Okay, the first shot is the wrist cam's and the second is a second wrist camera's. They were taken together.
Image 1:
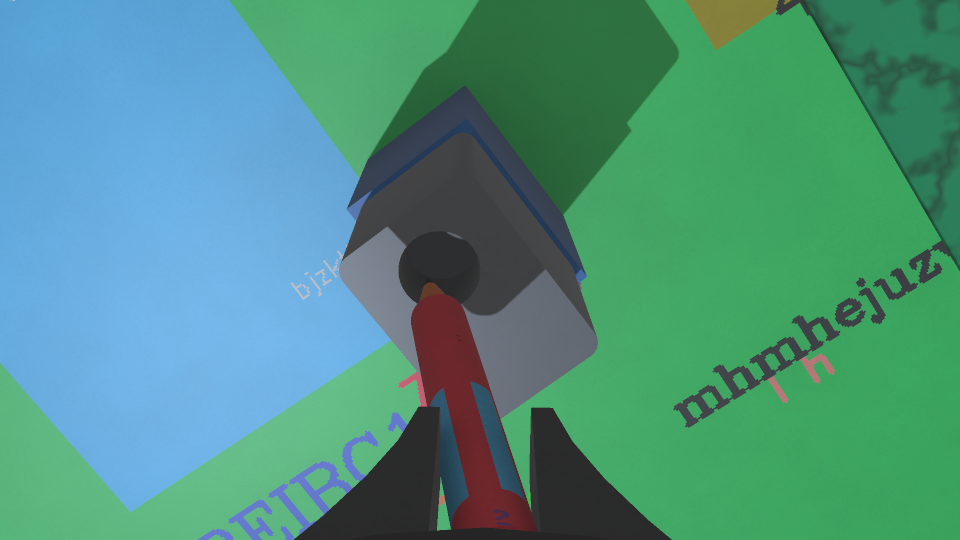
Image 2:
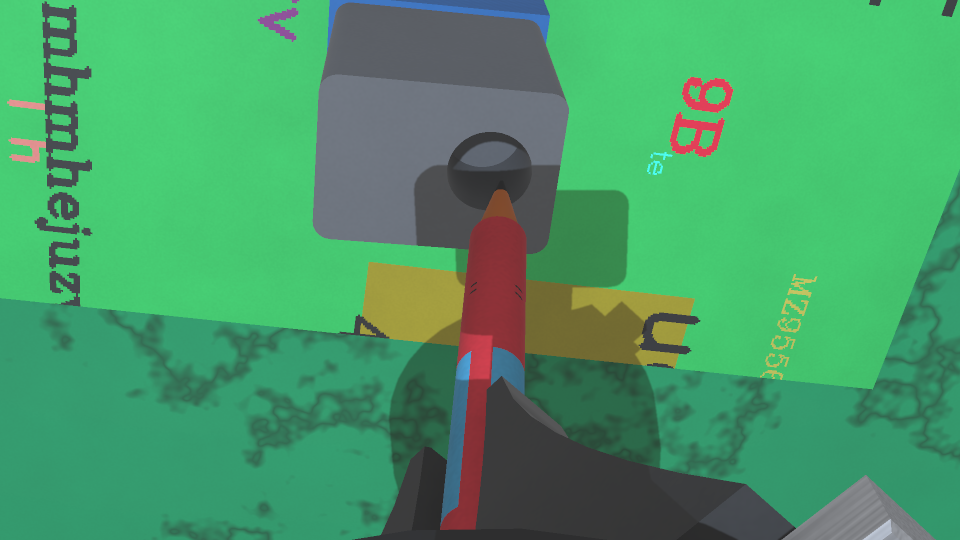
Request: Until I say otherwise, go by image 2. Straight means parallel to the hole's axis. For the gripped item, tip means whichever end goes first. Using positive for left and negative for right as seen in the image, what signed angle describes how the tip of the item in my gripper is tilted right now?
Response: -6°
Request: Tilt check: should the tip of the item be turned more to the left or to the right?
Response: left
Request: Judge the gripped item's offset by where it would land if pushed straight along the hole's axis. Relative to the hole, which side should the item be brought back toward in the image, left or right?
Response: Left
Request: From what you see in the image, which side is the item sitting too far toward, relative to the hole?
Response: The right
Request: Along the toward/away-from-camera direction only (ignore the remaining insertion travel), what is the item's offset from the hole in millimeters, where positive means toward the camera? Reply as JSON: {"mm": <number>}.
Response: {"mm": 1}
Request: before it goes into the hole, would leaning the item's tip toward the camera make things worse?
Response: yes
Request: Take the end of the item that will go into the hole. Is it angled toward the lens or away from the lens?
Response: Toward the lens
